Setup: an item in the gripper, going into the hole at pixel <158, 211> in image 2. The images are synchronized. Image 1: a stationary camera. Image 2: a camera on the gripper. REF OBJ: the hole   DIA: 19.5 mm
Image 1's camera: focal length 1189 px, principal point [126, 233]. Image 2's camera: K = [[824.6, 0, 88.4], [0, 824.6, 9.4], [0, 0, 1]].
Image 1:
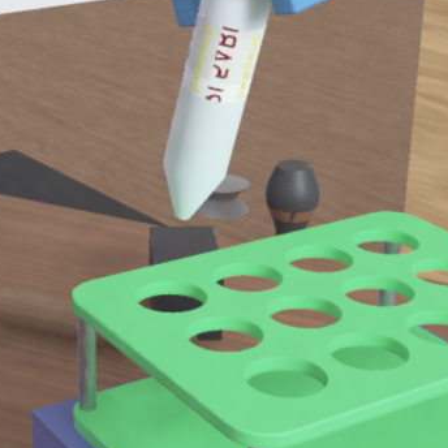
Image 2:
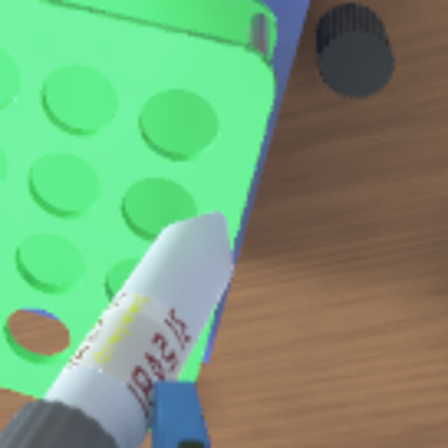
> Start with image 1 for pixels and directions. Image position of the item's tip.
[182, 215]
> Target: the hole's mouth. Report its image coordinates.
[247, 277]
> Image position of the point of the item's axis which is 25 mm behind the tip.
[202, 136]
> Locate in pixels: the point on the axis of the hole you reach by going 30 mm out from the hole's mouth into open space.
[252, 174]
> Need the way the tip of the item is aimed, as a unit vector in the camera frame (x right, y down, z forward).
[-0.18, 0.82, 0.54]
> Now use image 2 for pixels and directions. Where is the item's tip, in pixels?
[218, 219]
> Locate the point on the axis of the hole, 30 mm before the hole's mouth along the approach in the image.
[140, 287]
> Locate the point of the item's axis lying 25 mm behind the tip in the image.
[177, 285]
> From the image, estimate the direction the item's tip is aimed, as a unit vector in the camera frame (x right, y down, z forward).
[0.46, -0.32, 0.83]
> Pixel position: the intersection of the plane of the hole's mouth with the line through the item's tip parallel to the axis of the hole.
[222, 181]
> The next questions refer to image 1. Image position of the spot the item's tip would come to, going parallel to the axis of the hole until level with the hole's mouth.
[181, 269]
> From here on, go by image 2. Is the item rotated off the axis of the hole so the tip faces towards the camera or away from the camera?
Towards
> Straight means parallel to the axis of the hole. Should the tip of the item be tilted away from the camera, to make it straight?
Yes
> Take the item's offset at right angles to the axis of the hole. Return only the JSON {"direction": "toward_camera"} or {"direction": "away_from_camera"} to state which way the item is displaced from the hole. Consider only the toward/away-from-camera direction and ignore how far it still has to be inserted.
{"direction": "toward_camera"}
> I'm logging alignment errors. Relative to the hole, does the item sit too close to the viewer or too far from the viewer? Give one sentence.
It sits too close to the viewer.
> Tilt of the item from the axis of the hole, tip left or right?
Right
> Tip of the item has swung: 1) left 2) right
2
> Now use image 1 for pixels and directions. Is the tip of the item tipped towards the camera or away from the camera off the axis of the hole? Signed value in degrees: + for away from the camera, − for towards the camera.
10
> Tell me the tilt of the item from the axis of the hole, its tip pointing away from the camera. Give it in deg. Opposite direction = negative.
10
